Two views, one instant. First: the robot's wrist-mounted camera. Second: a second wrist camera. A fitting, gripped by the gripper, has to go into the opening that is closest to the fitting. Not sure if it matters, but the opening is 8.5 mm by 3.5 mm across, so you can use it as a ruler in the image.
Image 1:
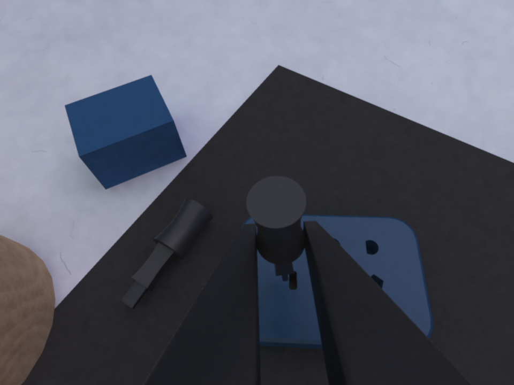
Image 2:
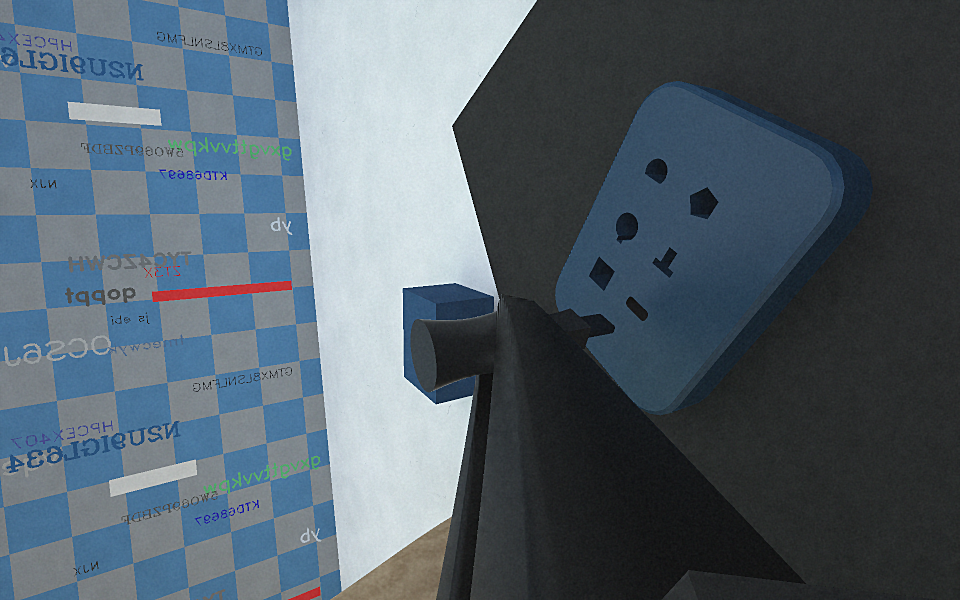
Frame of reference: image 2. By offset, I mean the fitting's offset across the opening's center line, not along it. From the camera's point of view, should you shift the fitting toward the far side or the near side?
The near side
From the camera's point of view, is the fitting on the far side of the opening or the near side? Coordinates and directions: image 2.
The far side
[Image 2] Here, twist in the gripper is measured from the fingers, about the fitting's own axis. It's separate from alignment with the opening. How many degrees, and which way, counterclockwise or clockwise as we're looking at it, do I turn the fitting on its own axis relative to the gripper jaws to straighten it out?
5 degrees clockwise
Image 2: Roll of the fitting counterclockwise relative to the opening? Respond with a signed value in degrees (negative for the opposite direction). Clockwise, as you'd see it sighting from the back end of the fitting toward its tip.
10
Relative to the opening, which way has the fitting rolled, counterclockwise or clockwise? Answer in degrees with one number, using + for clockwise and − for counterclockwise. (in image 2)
-10
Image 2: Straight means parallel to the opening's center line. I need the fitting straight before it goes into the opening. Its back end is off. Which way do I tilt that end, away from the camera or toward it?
Toward the camera.
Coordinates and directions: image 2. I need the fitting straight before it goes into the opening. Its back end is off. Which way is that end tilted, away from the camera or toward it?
Away from the camera.
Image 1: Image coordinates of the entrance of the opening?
(293,280)
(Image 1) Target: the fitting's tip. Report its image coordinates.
(284,272)
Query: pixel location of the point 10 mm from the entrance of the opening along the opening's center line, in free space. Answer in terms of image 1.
(294,273)
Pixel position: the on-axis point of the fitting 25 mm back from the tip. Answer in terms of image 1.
(281,247)
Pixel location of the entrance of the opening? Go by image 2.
(636,308)
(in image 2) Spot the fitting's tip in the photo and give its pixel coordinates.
(606,323)
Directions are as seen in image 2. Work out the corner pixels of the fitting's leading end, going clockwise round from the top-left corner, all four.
(599,312), (616,326), (613,334), (597,319)
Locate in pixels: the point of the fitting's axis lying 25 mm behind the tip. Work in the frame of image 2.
(534,335)
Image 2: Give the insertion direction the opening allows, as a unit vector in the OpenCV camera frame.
[0.85, -0.09, 0.51]
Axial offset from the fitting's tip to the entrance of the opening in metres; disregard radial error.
0.0102 m
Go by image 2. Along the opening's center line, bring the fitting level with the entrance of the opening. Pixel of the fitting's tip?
(630,318)
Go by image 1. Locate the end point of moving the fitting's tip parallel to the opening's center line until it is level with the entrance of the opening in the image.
(283,279)
